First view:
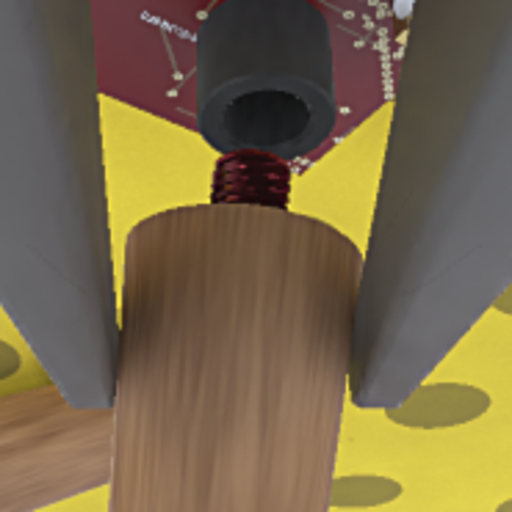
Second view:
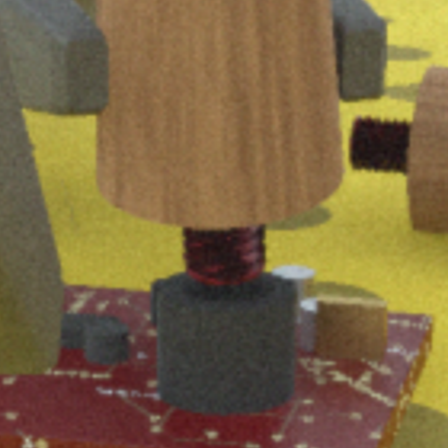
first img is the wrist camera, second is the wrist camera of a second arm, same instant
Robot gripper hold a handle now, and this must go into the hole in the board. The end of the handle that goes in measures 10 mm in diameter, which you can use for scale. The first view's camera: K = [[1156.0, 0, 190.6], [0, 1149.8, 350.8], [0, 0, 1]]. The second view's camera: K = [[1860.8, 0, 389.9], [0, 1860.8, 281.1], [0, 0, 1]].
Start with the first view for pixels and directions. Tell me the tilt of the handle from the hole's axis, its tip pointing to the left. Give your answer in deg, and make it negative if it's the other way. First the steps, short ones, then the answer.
Tip at (252, 167)
30 mm back along its center line: (229, 397)
If it were straight, that would be at (259, 382)
The difference has a component of 32.1 px to the left
At about 8.87 px/mm, that's 32.1 / 8.87 = 3.6 mm
Its rear end leans asin(3.6 / 30) = 7° that way, so its tip points to the right
Final answer: -7
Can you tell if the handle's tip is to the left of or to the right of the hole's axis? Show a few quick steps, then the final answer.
Tip at (252, 167), hole at (266, 122)
Gap along the axis ≈ 3.8 mm
Pushed straight in, it lands at (252, 143)
Its miss has a component of 15.1 px to the left
Scale that way ≈ 8.12 px/mm
Offset = 15.1 / 8.12 = 1.9 mm
Final answer: Left
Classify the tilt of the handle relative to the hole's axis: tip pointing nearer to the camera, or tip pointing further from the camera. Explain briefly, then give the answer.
Tip at (252, 167)
30 mm back along its center line: (229, 397)
If it were straight, that would be at (259, 382)
The difference has a component of 18.7 px further from the camera
At about 4.01 px/mm, that's 18.7 / 4.01 = 4.7 mm
Its rear end leans asin(4.7 / 30) = 9° that way, so its tip points nearer to the camera
Final answer: Nearer
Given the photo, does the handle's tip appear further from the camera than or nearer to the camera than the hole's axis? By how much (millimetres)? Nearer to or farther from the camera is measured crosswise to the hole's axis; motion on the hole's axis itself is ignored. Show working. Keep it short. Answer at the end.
The first view: tip at (252, 167), hole at (266, 122)
The second view: tip at (225, 266), hole at (226, 286)
Let g be the gap along the axis, d the offset away from the first view's camera, and s the offset to the right in the first view
s ≈ -1.9 mm
In the first view it looks 5.4 mm out along the axis: 0.77 g + 0.64 d + 0.01 s = 5.4
In the second view it looks 2.3 mm out along the axis: 0.95 g - 0.28 d + 0.12 s = 2.3
Solving: g = 3.8 mm, d = 3.9 mm
Final answer: Further, 3.9 mm
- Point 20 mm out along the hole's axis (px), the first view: (272, 259)
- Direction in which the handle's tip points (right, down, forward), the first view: [0.11, -0.94, 0.33]
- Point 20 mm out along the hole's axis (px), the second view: (228, 125)
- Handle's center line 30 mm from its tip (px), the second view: (214, 27)
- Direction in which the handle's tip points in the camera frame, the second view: [0.00, 0.88, 0.48]
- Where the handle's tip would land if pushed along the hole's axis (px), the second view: (224, 297)
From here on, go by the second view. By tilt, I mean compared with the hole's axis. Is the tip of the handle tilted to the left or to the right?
The tip is tilted to the right.
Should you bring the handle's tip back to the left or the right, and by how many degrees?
The left, 3°
